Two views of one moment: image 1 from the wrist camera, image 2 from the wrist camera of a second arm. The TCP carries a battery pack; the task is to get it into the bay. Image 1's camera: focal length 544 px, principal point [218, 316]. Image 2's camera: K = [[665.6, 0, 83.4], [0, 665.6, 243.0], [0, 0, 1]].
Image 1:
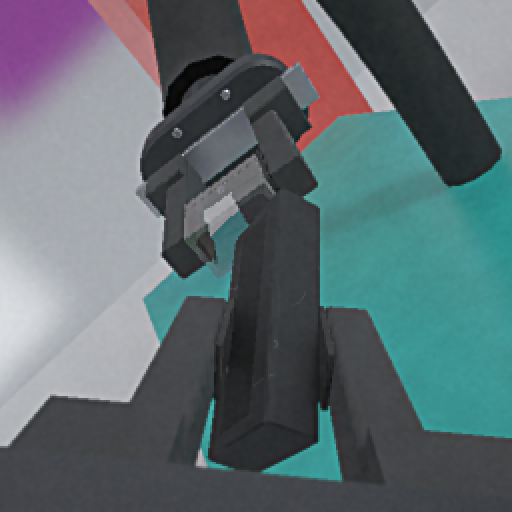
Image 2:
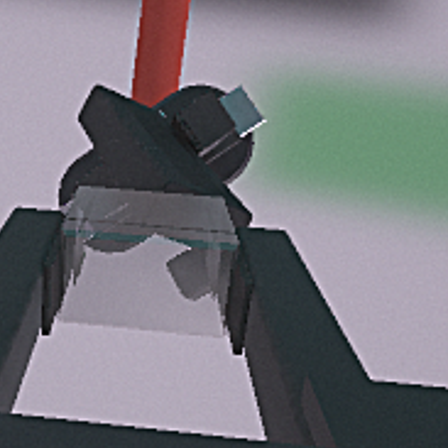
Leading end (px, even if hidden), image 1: [276, 225]
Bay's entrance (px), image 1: [240, 233]
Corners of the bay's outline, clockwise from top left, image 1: [192, 240], [262, 190], [288, 225], [219, 272]
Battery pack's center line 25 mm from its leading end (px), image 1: [272, 278]
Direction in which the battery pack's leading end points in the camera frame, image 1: [0.11, -0.80, 0.59]
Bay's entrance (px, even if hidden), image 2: [146, 232]
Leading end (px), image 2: [198, 222]
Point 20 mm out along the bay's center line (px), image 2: [147, 209]
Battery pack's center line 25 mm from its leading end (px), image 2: [170, 183]
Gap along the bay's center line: 15.5 mm
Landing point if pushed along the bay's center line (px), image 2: [202, 240]
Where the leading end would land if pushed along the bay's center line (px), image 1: [270, 208]

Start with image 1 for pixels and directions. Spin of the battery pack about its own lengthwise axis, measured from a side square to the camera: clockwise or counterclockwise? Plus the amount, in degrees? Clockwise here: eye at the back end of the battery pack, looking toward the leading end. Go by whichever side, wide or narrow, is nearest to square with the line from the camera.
30 degrees clockwise

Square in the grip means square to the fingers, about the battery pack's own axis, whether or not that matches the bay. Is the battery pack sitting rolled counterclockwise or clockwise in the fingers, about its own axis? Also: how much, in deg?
30 degrees clockwise

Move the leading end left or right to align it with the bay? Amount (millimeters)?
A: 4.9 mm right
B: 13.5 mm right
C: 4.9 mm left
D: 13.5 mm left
D

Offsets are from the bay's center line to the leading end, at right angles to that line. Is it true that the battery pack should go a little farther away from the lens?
Yes

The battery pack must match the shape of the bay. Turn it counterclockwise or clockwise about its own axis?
Clockwise

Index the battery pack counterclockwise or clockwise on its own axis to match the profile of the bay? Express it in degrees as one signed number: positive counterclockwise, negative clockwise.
-24

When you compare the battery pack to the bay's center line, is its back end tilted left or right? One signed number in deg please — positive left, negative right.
14

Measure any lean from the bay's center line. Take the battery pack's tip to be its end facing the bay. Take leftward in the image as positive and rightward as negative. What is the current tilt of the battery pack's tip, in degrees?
-14°

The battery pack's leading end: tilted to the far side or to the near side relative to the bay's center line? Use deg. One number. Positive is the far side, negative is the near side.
-17

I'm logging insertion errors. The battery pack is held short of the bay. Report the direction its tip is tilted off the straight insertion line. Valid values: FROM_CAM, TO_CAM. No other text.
TO_CAM
